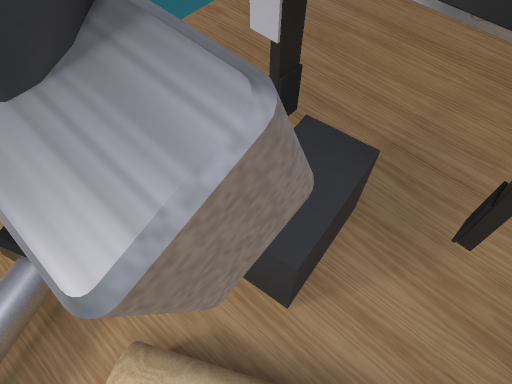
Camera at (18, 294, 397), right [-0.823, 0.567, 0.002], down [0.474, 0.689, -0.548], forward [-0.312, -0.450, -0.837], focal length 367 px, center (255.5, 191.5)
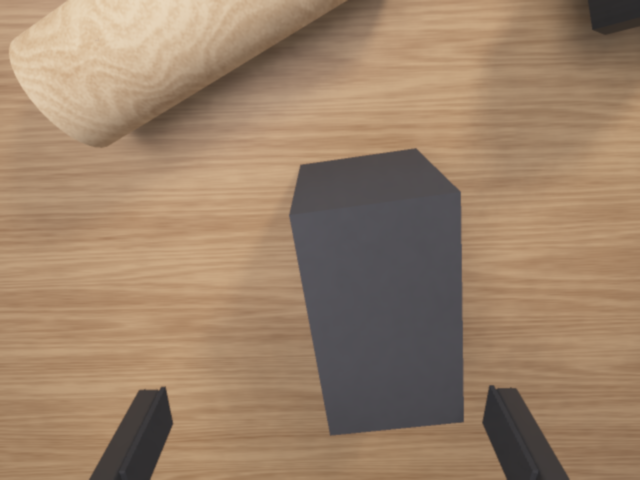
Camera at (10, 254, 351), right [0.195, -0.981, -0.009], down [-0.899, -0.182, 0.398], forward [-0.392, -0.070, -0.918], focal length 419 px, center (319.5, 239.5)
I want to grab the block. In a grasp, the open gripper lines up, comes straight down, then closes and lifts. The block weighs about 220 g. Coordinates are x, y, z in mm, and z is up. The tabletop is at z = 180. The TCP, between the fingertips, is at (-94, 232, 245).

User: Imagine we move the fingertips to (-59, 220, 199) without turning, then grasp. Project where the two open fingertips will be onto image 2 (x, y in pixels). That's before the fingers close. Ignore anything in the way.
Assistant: (242, 259) and (503, 257)

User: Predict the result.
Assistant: It's held firmly, and lifts cleanly.

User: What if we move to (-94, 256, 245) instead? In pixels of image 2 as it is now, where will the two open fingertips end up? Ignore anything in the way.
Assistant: (97, 393) and (415, 392)

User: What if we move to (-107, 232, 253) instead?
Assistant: (159, 454) and (479, 453)
